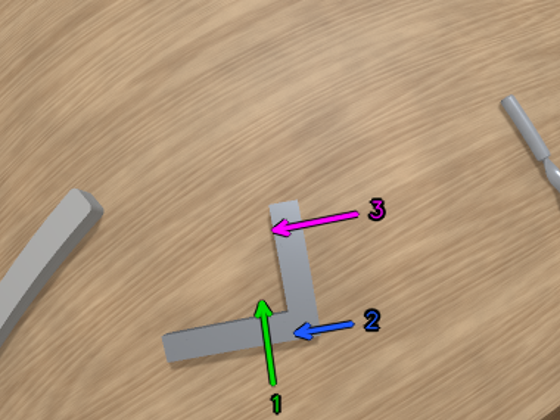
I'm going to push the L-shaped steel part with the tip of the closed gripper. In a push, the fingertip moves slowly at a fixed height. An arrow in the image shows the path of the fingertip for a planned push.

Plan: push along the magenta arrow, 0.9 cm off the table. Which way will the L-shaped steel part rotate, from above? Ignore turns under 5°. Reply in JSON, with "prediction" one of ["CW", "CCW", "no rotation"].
{"prediction": "CCW"}
